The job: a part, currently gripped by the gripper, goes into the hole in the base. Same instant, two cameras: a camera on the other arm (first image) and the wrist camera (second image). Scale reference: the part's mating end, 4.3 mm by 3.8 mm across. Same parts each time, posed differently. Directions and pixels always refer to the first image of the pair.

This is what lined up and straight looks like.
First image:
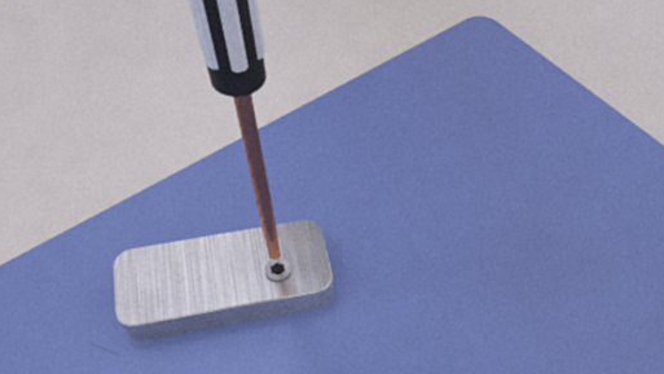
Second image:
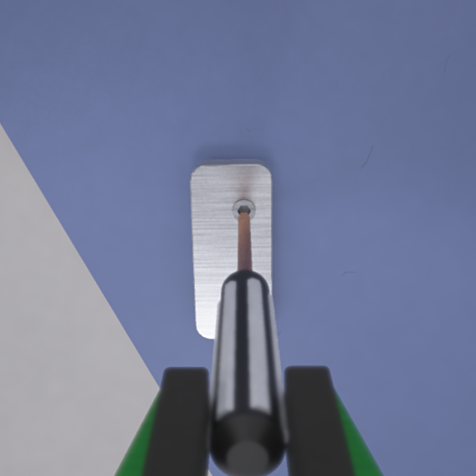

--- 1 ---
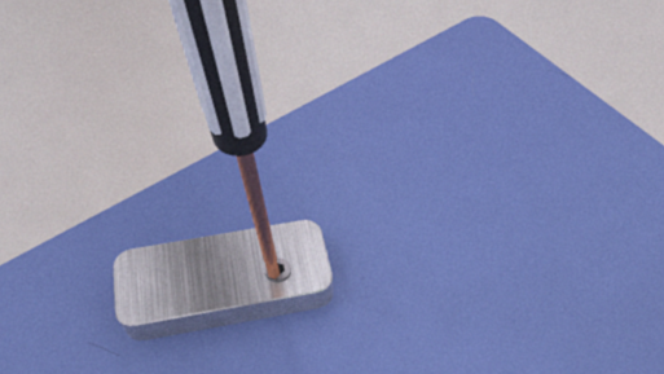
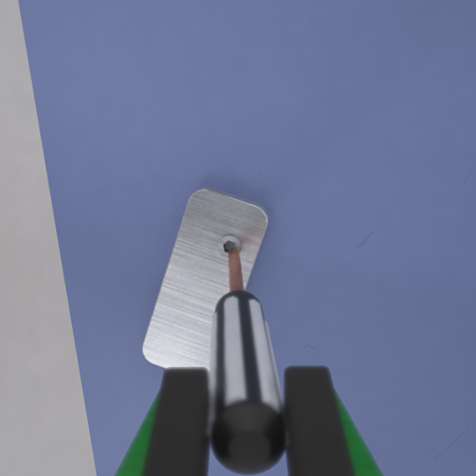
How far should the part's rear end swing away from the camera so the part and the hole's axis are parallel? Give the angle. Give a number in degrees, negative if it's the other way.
6
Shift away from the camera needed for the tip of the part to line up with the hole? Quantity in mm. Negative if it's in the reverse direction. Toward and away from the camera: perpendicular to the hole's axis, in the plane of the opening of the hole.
2
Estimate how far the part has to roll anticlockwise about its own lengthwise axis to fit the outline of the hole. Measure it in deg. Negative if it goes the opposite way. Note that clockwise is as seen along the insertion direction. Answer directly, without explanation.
-1
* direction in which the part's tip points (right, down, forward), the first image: [-0.03, 0.38, 0.92]

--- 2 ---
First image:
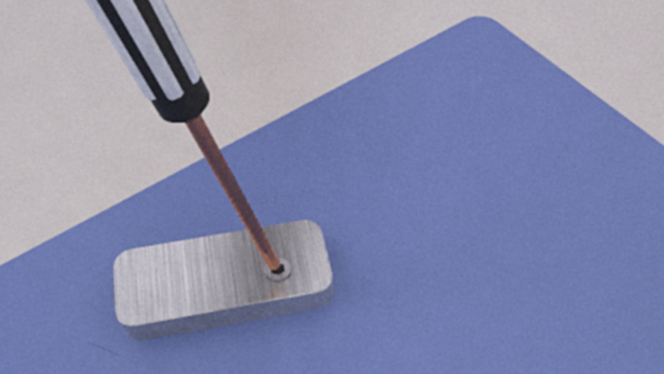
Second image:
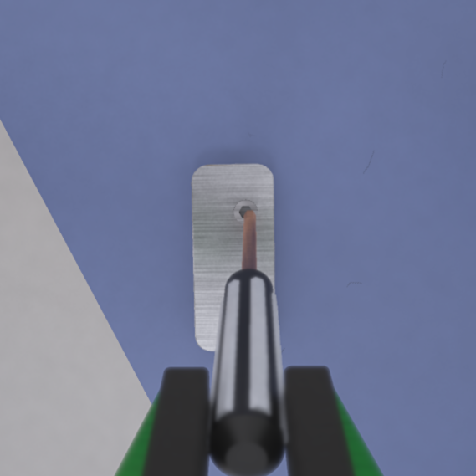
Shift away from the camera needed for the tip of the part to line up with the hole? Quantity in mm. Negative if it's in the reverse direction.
2
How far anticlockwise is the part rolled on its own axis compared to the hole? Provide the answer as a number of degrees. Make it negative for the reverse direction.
0
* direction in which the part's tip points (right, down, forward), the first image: [0.17, 0.45, 0.87]

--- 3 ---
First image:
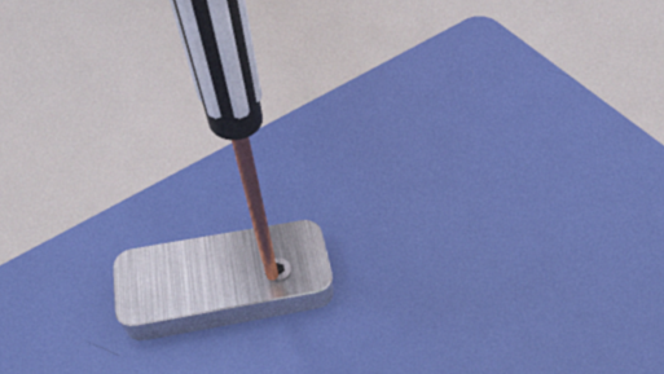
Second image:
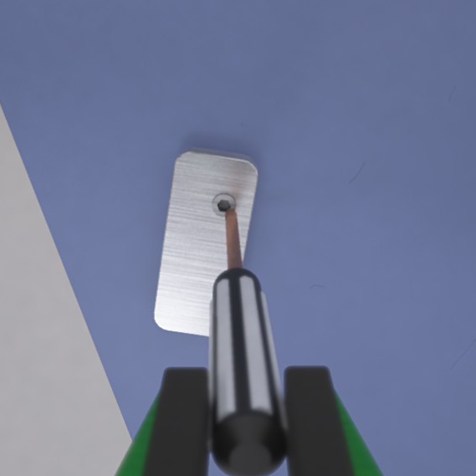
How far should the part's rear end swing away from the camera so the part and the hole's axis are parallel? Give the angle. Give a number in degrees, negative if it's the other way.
2
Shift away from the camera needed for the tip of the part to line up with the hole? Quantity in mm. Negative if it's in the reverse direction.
3
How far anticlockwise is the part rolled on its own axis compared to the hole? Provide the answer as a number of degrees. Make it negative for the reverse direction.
10
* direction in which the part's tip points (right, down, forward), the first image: [-0.01, 0.45, 0.89]

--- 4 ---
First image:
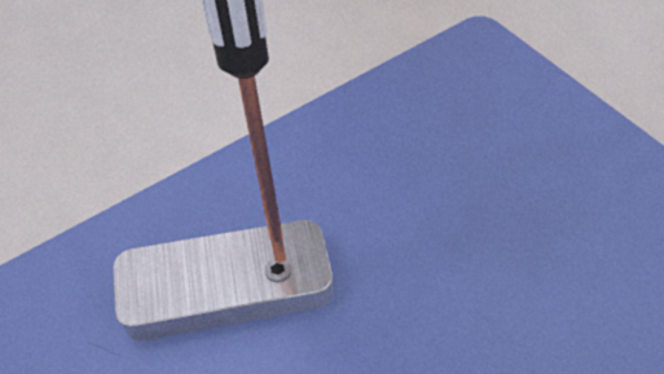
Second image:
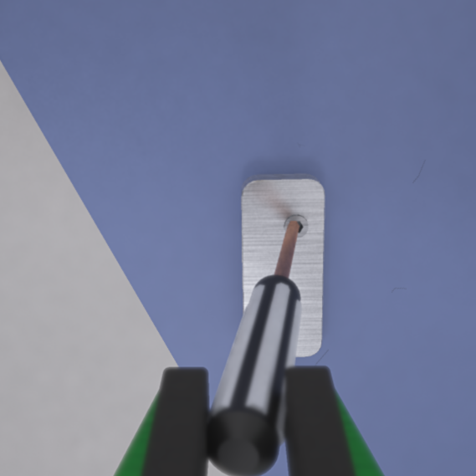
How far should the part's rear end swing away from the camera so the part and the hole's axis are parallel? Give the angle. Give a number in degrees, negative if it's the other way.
-9
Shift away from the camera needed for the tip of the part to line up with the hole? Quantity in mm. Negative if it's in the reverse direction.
-1
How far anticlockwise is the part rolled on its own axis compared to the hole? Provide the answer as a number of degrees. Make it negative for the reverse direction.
0
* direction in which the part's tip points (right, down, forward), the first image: [0.02, 0.61, 0.79]
